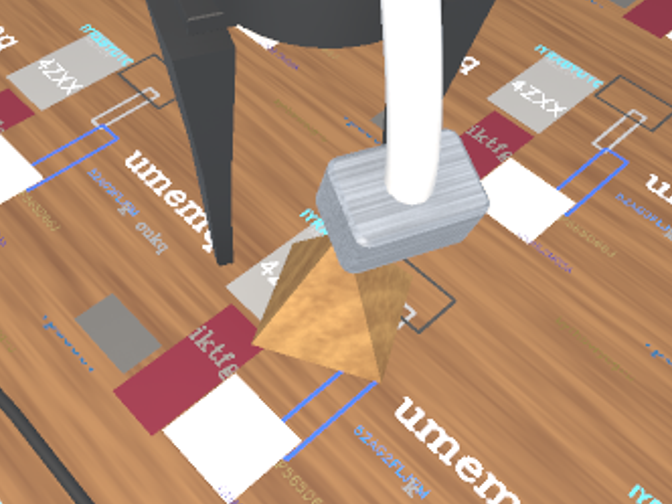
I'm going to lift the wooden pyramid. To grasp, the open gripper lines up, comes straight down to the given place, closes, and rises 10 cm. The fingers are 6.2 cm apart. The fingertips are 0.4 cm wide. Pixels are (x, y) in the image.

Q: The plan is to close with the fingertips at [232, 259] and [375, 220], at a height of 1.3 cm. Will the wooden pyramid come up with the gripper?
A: No.
